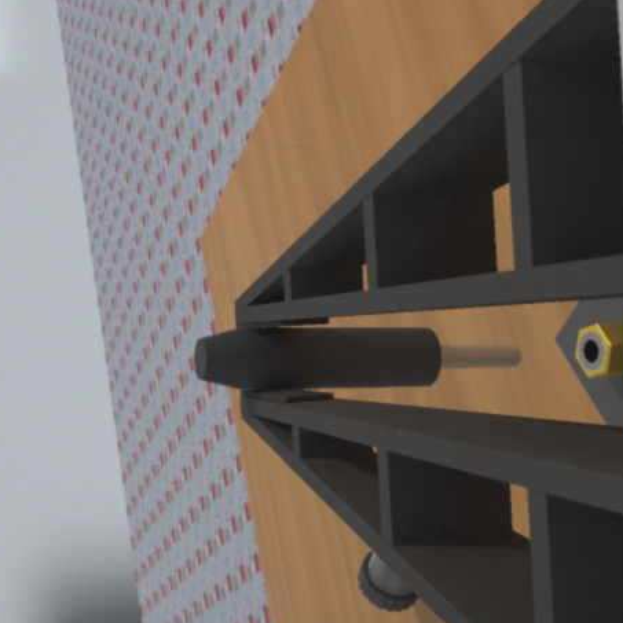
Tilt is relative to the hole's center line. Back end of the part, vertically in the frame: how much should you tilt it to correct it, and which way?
3°, down
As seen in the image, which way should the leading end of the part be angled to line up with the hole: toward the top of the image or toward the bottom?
top
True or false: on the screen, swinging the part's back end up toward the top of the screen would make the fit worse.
True
